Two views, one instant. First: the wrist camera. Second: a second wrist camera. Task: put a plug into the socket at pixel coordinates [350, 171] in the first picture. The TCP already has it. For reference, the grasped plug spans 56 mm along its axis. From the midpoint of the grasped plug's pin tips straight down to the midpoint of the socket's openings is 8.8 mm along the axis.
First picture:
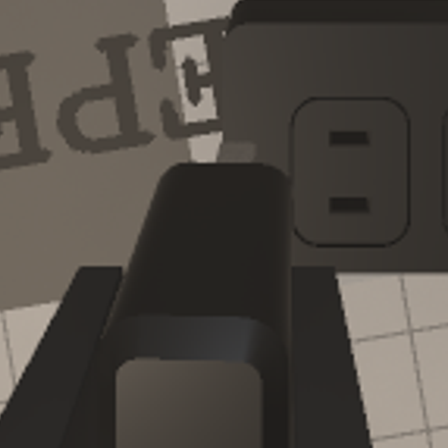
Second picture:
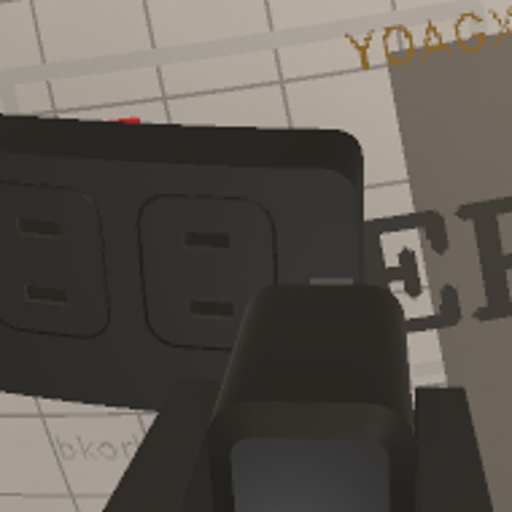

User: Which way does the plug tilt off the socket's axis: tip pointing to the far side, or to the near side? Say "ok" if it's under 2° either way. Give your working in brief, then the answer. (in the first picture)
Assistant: If it were straight, the plug would be seen about 26° from end-on
It's seen about 30° from end-on
Its back end leans 30 - 26 = 4° to the far side, so its tip points to the near side
Answer: near side
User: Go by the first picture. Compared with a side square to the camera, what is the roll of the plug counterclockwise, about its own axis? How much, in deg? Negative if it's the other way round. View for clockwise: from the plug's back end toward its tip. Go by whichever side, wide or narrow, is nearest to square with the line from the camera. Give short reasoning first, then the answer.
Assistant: Across its tip, its midline runs from (220, 180) to (255, 181)
Square to the camera, that would run from (220, 177) to (255, 184)
So it's rolled about 10° counterclockwise
Answer: 10
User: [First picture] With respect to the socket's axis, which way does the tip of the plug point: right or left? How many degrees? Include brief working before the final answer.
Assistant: Tip at (237, 180)
50 mm back along its center line: (197, 423)
If it were straight, that would be at (211, 399)
The difference has a component of 15.5 px left
At about 8.93 px/mm, that's 15.5 / 8.93 = 1.7 mm
Its back end leans asin(1.7 / 50) = 2° that way, so its tip points right
Answer: right, 2°
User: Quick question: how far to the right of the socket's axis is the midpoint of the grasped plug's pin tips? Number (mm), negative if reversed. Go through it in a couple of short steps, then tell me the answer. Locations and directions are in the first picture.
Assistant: Tip at (237, 180), socket at (350, 171)
Gap along the axis ≈ 8.8 mm
Pushed straight in, it lands at (240, 158)
Its miss has a component of 109.3 px left
Scale that way ≈ 5.26 px/mm
Offset = 109.3 / 5.26 = 20.8 mm
Answer: -20.8
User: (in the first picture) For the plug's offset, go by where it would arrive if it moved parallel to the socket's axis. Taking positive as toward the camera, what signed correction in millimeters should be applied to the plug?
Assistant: -3.4 mm
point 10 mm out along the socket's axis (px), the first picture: (355, 198)
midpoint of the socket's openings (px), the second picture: (208, 275)
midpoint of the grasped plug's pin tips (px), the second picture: (332, 319)
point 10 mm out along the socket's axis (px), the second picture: (195, 302)
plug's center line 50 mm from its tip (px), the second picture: (315, 503)
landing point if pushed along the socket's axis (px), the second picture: (336, 294)
